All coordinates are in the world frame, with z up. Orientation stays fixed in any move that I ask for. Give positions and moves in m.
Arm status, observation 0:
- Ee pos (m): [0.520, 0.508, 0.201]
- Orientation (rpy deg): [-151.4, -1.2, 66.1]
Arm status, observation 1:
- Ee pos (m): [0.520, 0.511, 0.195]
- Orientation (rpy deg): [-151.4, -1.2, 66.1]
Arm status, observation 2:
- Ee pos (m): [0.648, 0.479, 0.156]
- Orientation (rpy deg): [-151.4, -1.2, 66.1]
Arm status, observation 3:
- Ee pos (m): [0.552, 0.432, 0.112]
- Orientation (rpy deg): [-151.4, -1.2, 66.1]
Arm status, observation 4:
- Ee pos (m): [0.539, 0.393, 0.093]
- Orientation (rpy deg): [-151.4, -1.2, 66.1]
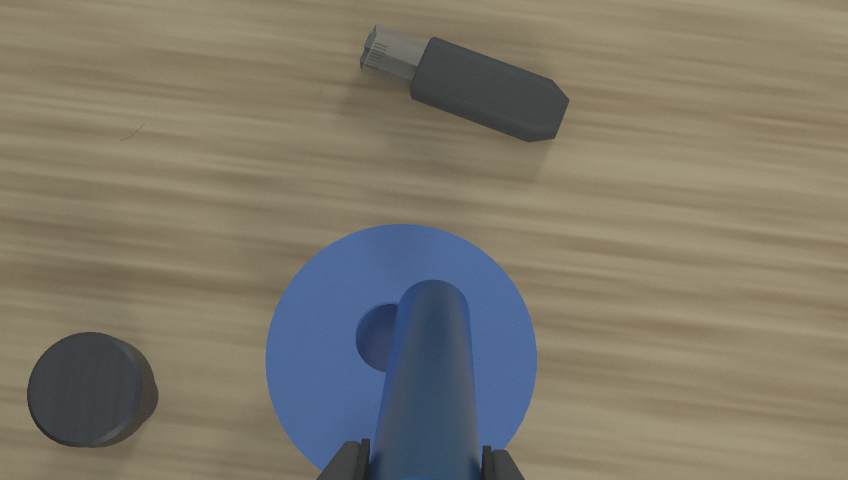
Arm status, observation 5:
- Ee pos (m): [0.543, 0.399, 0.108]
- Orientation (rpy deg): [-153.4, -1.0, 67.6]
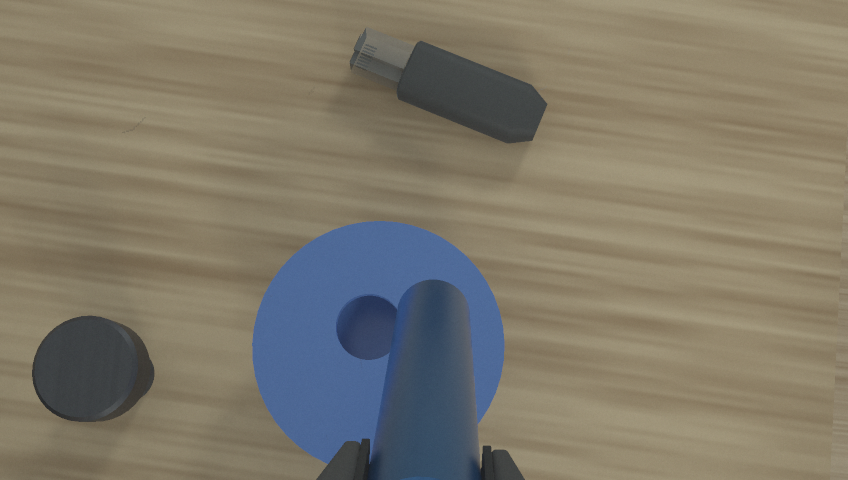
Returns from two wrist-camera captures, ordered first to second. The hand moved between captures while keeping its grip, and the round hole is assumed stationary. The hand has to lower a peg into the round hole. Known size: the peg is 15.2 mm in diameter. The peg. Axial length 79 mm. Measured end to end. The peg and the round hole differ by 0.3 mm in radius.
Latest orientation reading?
[-153.4, -1.0, 67.6]

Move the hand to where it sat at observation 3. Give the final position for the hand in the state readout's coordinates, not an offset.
[0.552, 0.432, 0.112]
